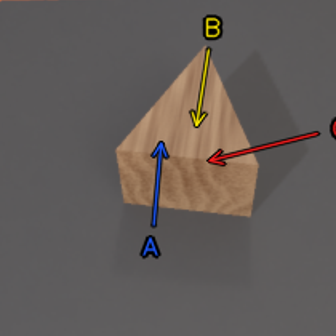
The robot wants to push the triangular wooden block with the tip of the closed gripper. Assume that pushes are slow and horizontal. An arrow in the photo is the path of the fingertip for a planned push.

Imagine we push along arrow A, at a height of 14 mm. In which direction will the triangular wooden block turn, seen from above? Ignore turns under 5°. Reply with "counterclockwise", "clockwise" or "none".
clockwise
